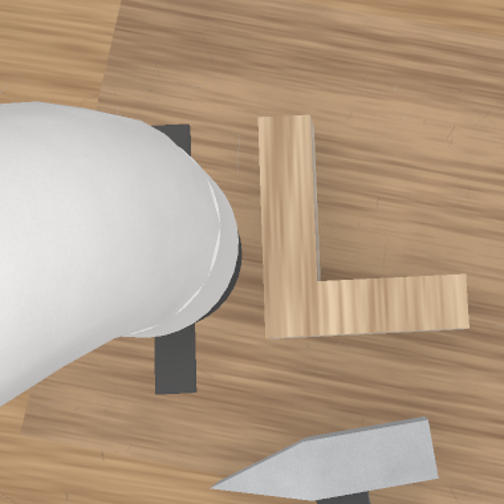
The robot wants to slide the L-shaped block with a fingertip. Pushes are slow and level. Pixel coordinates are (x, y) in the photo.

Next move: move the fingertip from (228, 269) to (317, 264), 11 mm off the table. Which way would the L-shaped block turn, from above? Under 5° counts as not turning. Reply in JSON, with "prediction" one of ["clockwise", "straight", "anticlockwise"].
{"prediction": "straight"}

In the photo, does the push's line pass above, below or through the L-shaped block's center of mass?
Through it

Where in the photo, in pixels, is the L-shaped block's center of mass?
(331, 259)

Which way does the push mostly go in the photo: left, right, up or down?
right
